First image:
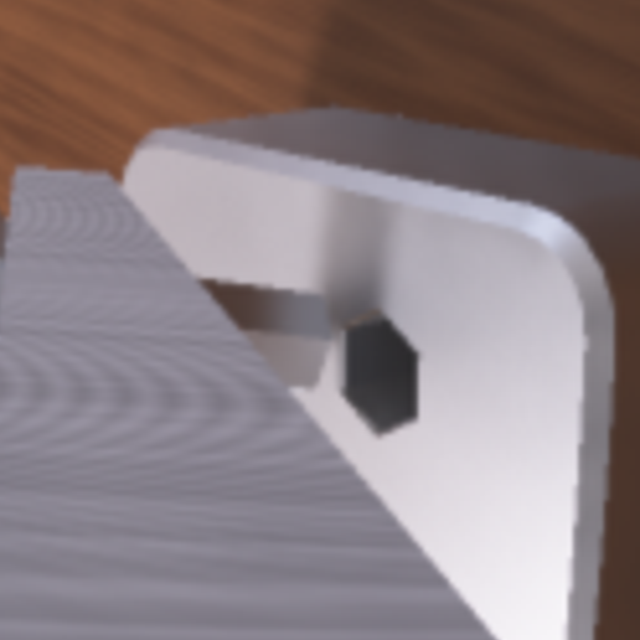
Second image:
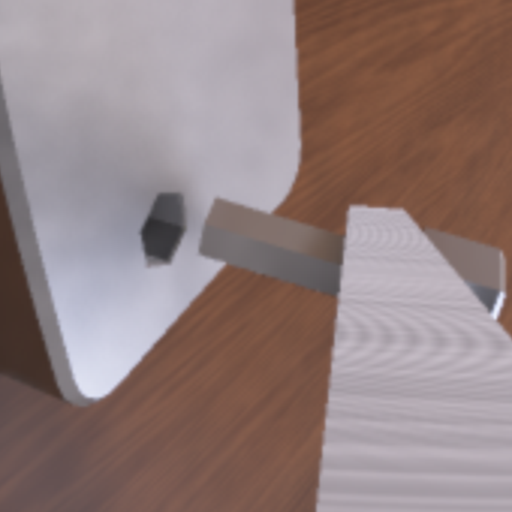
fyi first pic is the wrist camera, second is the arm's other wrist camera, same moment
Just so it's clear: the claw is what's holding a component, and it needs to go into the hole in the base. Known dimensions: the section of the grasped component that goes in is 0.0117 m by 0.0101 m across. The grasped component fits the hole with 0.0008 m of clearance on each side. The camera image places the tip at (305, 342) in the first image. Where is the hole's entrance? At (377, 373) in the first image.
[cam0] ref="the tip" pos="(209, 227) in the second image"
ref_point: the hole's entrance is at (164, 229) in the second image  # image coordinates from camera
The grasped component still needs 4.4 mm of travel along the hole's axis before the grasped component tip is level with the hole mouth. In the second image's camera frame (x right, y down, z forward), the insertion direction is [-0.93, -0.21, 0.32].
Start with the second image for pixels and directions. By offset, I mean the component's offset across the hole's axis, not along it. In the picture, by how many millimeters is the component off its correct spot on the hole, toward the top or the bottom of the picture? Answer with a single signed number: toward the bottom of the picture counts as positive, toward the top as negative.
-2.3 mm
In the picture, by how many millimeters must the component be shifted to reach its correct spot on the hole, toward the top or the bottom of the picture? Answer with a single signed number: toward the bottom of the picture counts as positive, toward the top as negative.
+2.3 mm
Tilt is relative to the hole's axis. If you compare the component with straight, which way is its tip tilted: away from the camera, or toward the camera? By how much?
Toward the camera, 19 degrees
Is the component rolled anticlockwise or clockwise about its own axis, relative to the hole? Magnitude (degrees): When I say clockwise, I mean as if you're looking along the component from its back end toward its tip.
14° clockwise
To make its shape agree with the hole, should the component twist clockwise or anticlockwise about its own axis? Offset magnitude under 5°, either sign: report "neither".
Anticlockwise
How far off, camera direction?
6.8 mm too far from the camera.
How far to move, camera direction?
6.8 mm toward the camera.
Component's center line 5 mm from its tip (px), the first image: (264, 338)
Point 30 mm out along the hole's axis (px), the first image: (142, 434)
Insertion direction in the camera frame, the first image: [0.85, -0.11, 0.51]
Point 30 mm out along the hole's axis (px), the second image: (325, 272)
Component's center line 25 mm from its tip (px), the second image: (348, 269)
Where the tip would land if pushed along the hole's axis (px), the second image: (187, 221)
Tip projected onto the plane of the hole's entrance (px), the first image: (337, 335)
